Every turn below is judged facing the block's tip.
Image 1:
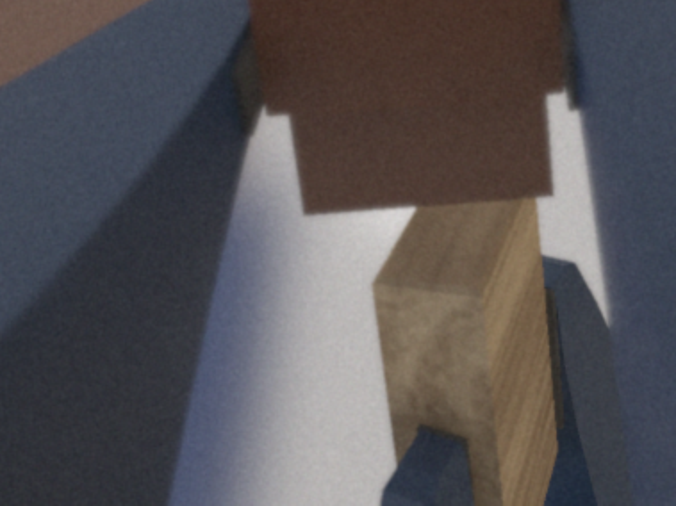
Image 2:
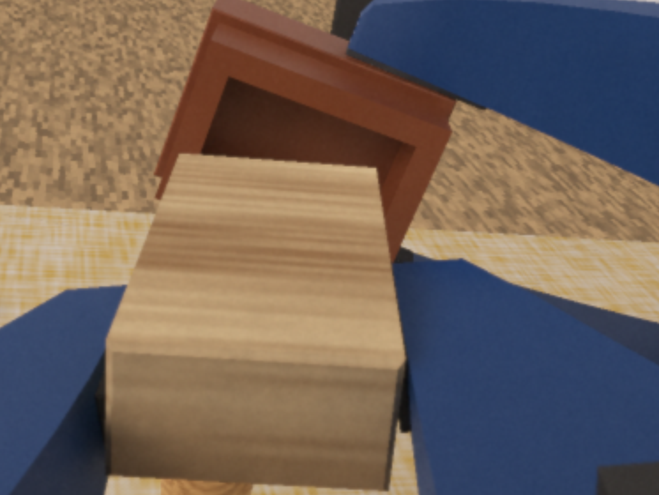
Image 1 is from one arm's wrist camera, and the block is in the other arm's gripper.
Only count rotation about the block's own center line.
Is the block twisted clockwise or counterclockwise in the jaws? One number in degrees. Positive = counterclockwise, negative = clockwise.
9
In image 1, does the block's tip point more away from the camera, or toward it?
Toward
